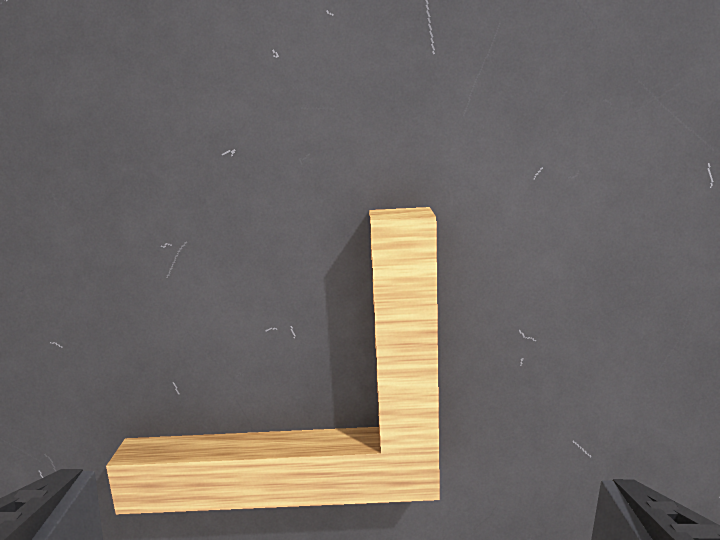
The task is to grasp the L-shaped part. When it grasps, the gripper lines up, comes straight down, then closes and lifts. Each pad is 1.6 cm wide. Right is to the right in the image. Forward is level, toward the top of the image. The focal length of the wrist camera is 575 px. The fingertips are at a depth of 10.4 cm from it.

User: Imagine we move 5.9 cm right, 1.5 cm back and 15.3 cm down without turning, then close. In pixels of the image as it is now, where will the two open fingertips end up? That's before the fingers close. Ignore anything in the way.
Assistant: (387, 302) and (587, 306)

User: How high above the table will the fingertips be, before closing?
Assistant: 0.3 cm

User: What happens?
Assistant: A finger hits the L-shaped part on the way in.
